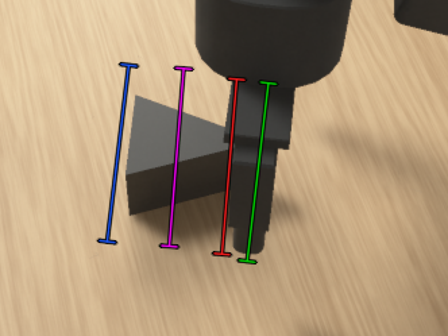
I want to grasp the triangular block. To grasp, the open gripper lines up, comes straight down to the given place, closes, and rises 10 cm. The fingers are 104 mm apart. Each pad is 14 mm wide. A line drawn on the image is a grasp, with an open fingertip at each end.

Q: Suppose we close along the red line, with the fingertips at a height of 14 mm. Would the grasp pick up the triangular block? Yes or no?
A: Yes
